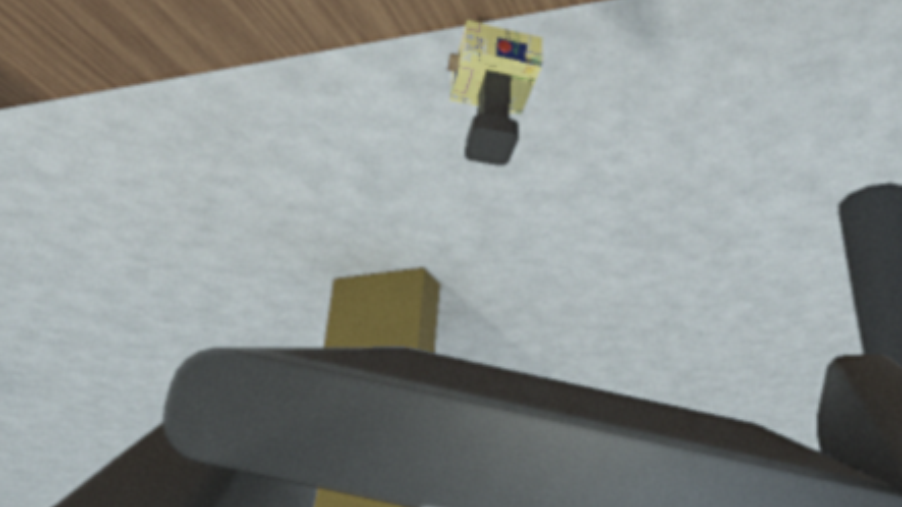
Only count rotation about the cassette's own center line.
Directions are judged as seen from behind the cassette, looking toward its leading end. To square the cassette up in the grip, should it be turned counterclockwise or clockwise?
counterclockwise
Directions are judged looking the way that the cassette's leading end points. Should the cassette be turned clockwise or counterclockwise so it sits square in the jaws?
counterclockwise
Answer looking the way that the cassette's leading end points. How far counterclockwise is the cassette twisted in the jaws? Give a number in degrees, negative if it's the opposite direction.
-13
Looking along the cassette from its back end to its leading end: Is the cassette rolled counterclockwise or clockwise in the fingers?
clockwise
